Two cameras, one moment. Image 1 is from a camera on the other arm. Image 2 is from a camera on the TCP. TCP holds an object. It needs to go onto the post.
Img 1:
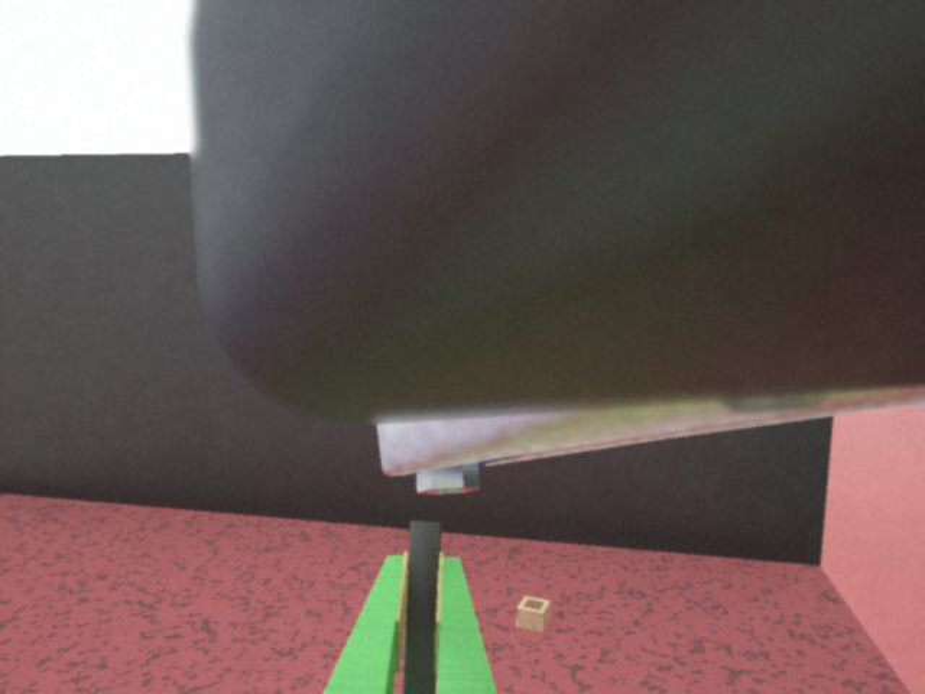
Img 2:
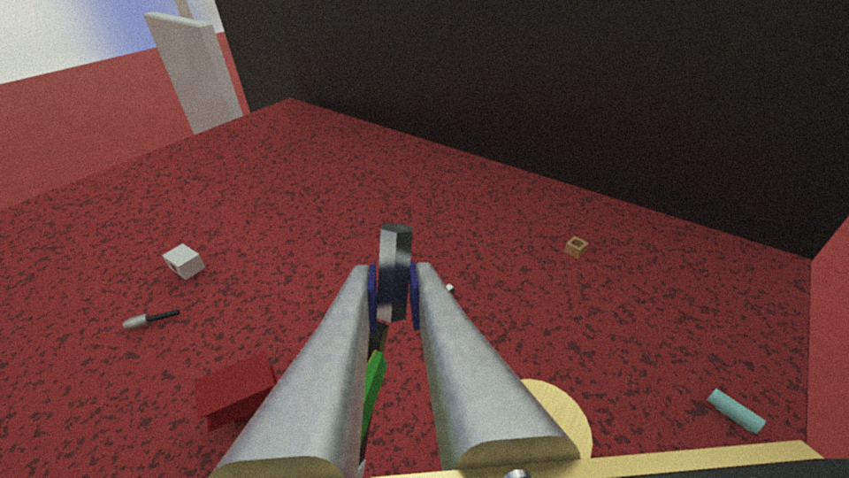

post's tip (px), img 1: (426, 523)
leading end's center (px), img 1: (448, 491)
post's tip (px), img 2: (379, 325)
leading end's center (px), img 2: (391, 315)
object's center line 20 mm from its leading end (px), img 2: (394, 267)
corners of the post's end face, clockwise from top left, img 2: (368, 326), (376, 320), (389, 325), (382, 331)
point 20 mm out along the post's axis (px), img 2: (387, 280)
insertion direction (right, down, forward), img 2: [-0.19, 0.95, 0.26]
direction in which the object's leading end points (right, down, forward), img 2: [-0.08, 0.95, 0.29]
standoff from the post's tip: 6.6 mm
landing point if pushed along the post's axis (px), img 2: (388, 330)
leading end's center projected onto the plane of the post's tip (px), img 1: (447, 523)
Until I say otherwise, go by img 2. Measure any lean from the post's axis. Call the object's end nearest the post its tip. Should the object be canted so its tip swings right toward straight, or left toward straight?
Left
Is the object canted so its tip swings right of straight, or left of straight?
Right
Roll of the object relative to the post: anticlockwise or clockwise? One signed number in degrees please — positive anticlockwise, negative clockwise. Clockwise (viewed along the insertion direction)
-32.9
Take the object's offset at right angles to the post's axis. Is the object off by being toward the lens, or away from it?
Toward the lens, 2.2 mm.
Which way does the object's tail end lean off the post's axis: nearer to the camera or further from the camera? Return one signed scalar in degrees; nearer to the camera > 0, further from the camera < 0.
1.5
